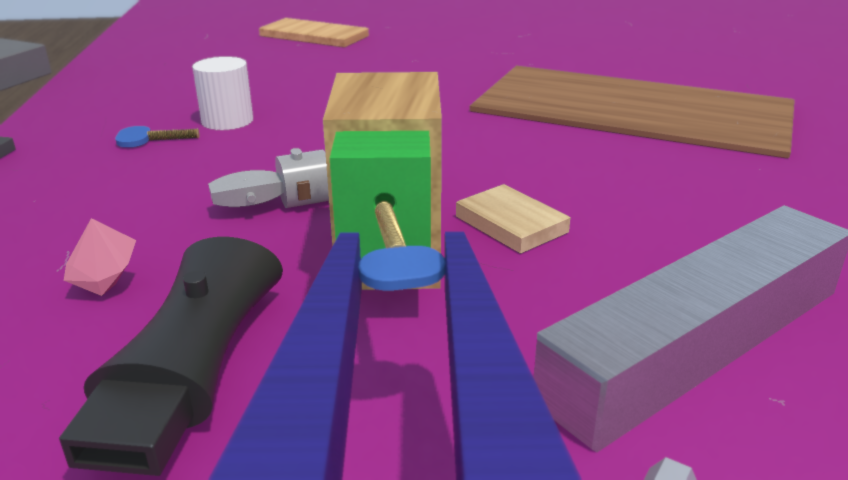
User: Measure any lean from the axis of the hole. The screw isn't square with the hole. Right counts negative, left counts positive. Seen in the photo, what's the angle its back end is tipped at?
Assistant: -10°
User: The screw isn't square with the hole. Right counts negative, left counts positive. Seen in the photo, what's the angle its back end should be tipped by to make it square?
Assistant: 10°
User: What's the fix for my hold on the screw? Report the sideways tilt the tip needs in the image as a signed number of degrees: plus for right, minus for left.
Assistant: 10°
